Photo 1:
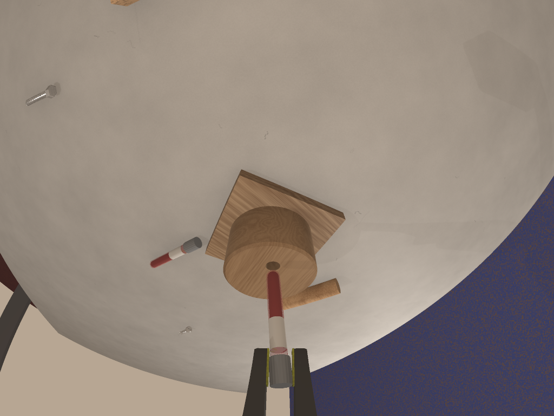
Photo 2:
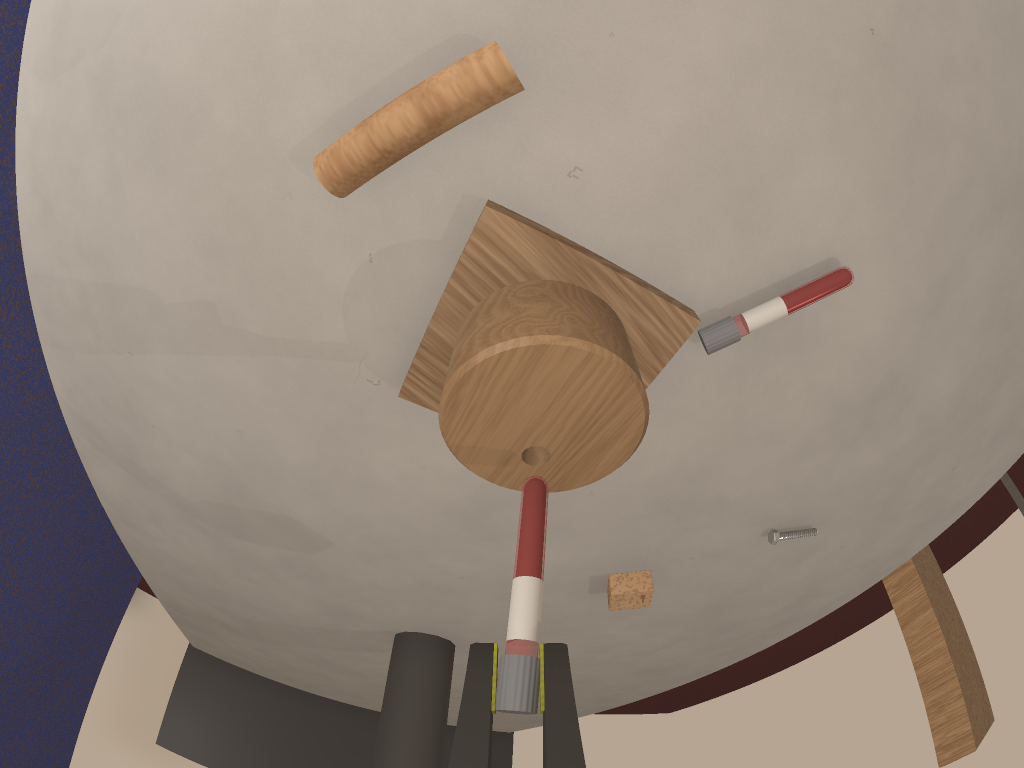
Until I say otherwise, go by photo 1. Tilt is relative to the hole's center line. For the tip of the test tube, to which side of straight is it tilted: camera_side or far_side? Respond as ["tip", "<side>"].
["tip", "far_side"]

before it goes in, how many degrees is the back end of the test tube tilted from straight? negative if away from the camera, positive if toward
+5.0°

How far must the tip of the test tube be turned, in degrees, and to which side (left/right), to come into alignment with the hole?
3.1 degrees, right

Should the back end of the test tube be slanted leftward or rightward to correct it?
It should be slanted leftward.

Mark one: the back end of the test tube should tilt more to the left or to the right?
left

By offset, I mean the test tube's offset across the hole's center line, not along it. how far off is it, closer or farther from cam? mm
closer, 2.8 mm

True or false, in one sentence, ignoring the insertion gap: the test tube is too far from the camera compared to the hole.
False, it is not too far from the camera.

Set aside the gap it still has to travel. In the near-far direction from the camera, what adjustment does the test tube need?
Move it farther from the camera.
